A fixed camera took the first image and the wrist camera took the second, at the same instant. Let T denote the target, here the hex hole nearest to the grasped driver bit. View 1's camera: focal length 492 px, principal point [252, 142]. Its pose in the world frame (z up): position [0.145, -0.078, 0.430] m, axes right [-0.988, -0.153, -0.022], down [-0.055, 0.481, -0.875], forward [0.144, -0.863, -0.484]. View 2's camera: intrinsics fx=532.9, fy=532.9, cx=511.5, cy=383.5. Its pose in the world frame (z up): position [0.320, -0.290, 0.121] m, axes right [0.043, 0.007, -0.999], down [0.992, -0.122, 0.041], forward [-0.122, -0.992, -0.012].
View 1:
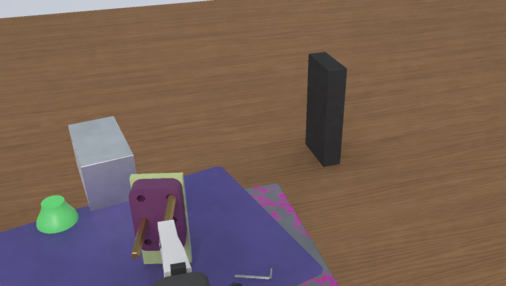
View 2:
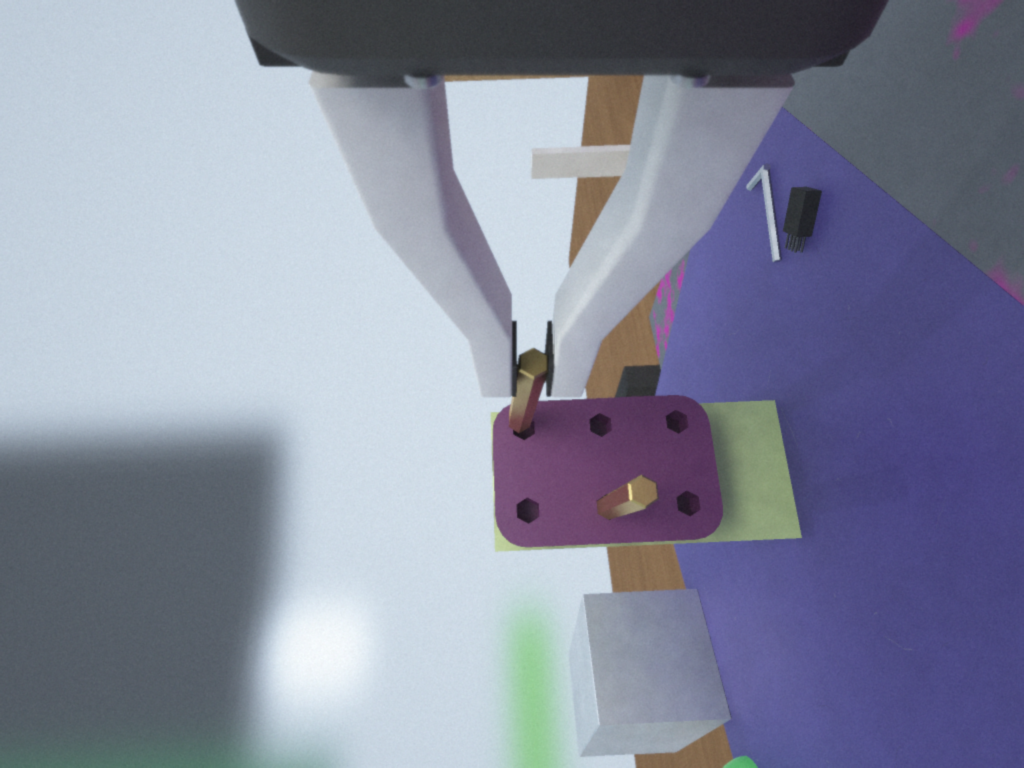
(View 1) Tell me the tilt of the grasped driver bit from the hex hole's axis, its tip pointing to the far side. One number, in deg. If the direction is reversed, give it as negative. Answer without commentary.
-3
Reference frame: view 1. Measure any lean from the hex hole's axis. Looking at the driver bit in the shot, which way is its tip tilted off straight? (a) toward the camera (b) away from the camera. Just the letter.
a
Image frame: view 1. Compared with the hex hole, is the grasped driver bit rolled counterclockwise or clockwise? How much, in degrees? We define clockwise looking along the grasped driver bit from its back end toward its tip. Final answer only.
clockwise, 2 degrees
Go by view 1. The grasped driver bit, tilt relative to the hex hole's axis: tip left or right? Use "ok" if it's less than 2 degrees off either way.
ok
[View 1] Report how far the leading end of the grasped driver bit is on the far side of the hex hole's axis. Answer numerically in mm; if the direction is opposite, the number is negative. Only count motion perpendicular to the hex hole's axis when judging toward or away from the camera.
-2.4
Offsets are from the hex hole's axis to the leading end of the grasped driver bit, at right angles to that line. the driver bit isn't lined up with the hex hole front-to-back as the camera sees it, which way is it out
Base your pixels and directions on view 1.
forward, toward the camera
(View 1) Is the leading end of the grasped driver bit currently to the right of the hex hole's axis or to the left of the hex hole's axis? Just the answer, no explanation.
right
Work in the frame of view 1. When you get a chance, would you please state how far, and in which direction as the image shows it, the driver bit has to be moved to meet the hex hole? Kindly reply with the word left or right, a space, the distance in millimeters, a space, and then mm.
left 1.5 mm
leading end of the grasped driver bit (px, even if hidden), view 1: [171, 197]
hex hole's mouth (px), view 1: [170, 197]
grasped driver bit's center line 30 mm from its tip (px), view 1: [168, 215]
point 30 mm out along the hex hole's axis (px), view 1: [166, 214]
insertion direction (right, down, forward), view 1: [-0.02, -0.48, 0.88]
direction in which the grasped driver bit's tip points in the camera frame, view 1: [-0.03, -0.52, 0.85]
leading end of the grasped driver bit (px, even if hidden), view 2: [518, 421]
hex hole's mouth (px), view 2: [523, 428]
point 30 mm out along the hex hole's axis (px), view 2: [525, 409]
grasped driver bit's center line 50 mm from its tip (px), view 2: [528, 384]
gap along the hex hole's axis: 2.8 mm
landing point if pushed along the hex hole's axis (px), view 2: [518, 423]
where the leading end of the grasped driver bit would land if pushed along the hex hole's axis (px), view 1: [172, 196]
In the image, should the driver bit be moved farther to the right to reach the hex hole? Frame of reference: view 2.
Yes
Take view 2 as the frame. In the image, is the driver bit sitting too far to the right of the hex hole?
No
